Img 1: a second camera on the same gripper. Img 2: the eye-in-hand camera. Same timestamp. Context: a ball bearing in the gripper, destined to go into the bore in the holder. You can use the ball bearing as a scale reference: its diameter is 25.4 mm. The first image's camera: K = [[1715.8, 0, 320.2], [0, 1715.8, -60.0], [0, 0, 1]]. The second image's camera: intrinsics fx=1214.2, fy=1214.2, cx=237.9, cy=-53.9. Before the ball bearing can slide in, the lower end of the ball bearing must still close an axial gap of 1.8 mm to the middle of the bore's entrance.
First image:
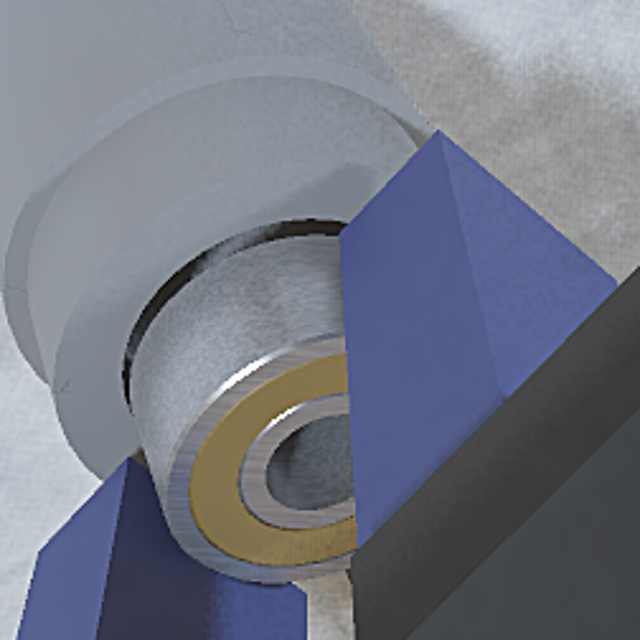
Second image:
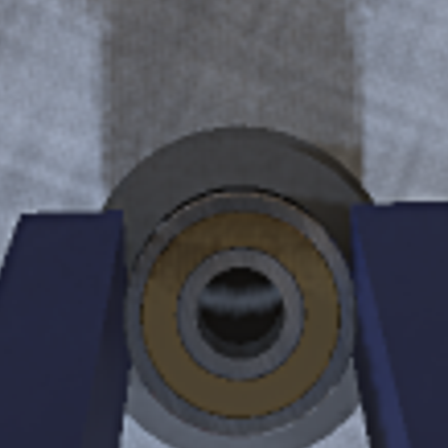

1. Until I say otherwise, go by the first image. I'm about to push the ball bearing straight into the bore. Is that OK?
Yes. It's lined up and straight, so guide it straight in.
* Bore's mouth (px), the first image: (277, 347)
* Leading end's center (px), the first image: (281, 361)
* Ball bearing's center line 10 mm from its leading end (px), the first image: (319, 448)
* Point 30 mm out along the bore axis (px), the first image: (403, 638)
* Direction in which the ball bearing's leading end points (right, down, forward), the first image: [-0.31, -0.47, 0.83]
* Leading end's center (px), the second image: (240, 301)
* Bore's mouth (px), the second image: (240, 298)
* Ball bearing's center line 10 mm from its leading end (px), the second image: (240, 311)
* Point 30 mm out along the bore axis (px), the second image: (241, 332)
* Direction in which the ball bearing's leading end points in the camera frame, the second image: [0.00, 0.18, 0.98]
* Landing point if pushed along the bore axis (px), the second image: (240, 299)
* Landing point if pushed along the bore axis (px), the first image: (275, 346)
